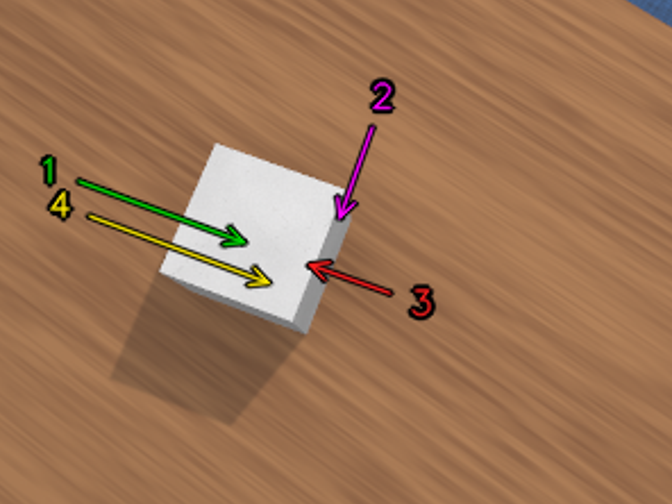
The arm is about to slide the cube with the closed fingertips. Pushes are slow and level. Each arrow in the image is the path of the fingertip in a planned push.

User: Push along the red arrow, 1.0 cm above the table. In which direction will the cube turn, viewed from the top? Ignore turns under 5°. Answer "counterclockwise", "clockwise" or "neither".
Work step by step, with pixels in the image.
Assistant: The push goes from [390, 293] to [310, 265].
In the image, it goes mostly left.
The center of mass is at [263, 243]. Projected to the push's height, it's at [268, 249].
The push's line passes through the center of mass.
Pushing left, through the center of mass, slides it with almost no turn.
Answer: neither
